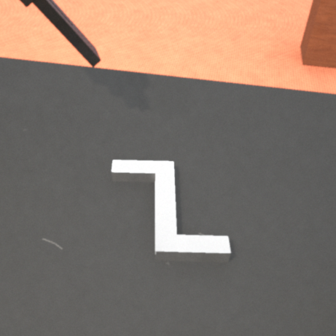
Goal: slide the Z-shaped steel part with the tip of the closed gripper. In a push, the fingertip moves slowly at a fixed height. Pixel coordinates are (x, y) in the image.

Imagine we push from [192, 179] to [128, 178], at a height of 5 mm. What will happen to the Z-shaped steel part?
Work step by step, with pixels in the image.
In the image, it goes mostly left.
The center of mass is at [165, 206].
The push's line passes above the center of mass.
Pushing left, above the center of mass, turns it counterclockwise.
Answer: It slides, and turns counterclockwise by about 35° (seen from above).
